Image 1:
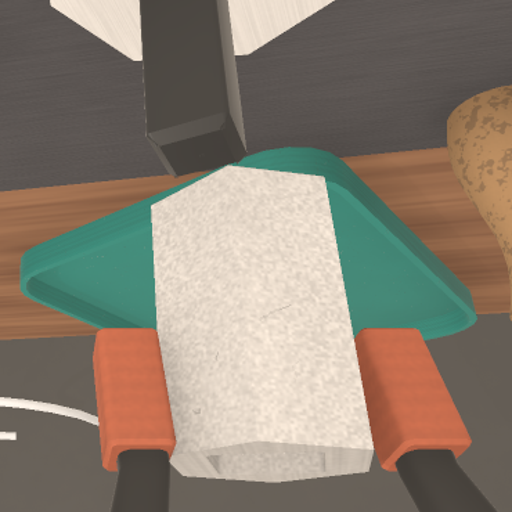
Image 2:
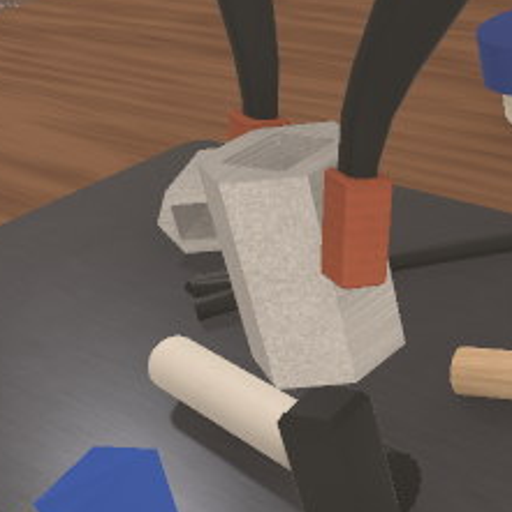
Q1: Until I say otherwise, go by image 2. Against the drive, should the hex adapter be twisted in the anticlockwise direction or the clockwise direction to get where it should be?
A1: anticlockwise
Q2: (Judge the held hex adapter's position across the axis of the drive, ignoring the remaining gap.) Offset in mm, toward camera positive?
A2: 3.7 mm
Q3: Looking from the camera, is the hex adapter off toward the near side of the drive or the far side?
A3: Near side
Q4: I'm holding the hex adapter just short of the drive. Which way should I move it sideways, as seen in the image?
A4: Left.
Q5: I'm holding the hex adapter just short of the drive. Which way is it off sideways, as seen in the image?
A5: Right.
